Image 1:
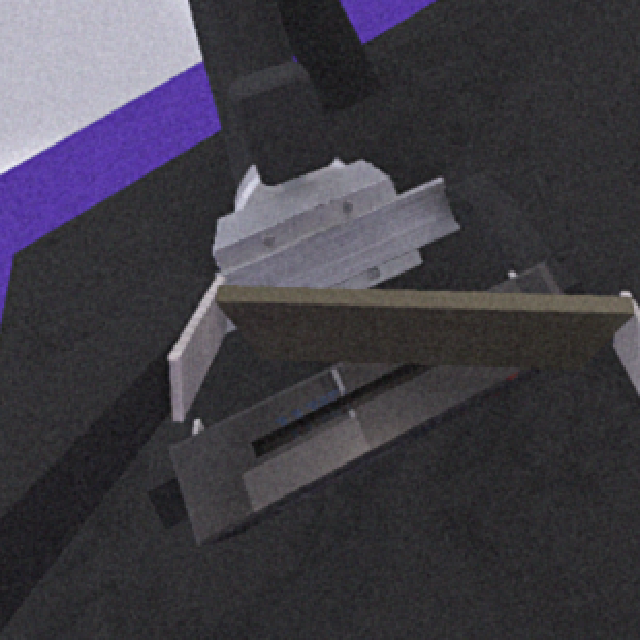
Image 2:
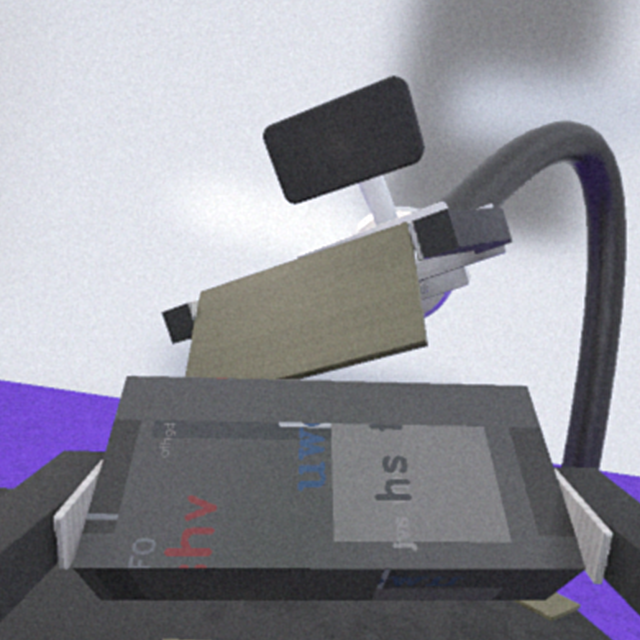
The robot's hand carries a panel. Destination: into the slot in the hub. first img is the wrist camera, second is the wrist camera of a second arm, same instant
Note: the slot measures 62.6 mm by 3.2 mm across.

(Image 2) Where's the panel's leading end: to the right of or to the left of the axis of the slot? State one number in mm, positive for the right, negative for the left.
-4.4
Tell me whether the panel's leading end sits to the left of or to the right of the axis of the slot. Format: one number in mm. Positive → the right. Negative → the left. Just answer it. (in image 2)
-4.4
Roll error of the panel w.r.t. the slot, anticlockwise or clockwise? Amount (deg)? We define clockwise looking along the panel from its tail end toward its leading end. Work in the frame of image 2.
28° clockwise
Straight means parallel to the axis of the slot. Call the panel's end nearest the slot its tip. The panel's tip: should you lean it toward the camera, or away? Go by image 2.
toward
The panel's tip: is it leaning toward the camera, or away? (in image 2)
away
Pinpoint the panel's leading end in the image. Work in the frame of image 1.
(420, 358)
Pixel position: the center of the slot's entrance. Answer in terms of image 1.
(401, 375)
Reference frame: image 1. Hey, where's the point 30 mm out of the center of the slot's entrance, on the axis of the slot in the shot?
(405, 347)
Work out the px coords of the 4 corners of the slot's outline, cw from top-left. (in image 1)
(250, 442), (530, 301), (537, 314), (256, 458)
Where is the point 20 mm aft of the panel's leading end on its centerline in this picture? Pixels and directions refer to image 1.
(422, 330)
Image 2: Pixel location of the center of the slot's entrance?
(314, 398)
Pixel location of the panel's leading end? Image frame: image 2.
(295, 377)
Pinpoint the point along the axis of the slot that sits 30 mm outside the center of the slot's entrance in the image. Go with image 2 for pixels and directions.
(313, 303)
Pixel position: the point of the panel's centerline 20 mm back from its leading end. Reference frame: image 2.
(297, 311)
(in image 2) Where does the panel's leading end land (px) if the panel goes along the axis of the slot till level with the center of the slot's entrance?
(294, 396)
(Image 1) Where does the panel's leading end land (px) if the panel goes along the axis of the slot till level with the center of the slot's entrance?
(419, 362)
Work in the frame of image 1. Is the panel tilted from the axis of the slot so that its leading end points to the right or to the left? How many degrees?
2° right
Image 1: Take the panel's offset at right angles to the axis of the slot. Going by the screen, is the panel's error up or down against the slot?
The error is up on the screen.
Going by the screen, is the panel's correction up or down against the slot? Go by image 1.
The correction is down on the screen.
